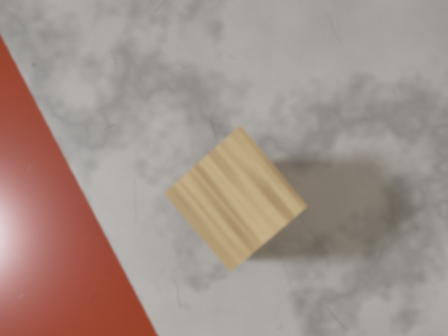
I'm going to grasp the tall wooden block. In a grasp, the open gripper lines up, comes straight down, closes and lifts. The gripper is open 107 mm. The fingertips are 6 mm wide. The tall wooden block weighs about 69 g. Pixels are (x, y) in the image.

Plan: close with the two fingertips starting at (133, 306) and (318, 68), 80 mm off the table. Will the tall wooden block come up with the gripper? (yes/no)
yes
